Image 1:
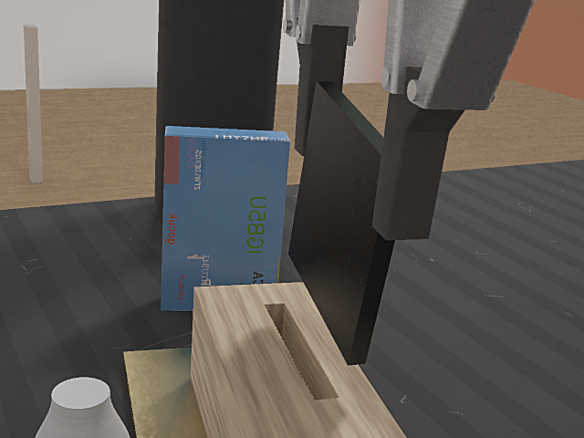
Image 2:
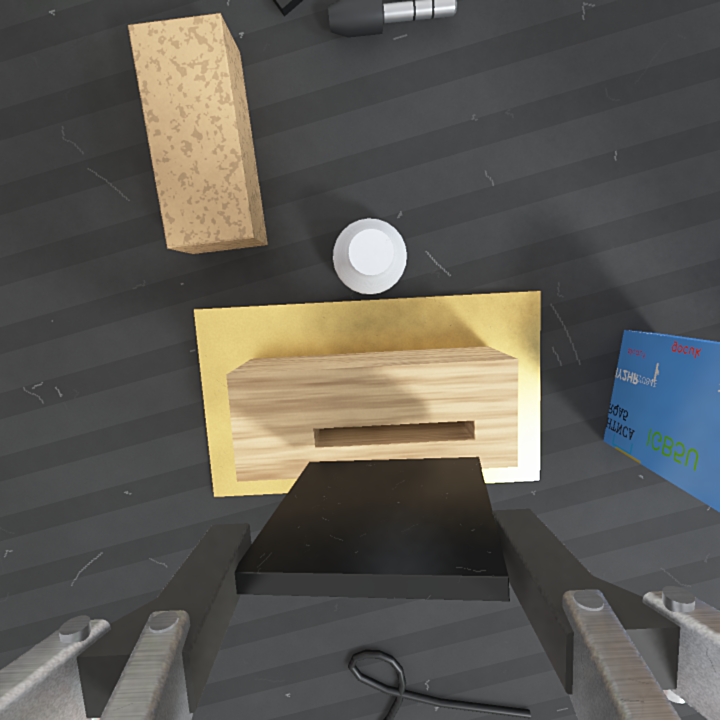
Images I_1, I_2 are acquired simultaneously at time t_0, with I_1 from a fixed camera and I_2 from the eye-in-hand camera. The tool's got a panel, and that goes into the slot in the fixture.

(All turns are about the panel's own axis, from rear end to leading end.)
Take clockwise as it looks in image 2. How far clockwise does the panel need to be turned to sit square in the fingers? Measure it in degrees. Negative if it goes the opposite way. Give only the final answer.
2
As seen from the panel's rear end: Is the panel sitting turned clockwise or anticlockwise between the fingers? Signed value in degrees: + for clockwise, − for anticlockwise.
-2
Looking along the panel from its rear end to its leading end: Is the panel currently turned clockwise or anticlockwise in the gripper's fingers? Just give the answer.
Anticlockwise
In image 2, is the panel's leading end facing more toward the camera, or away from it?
Away
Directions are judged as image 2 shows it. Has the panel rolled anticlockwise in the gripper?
Yes
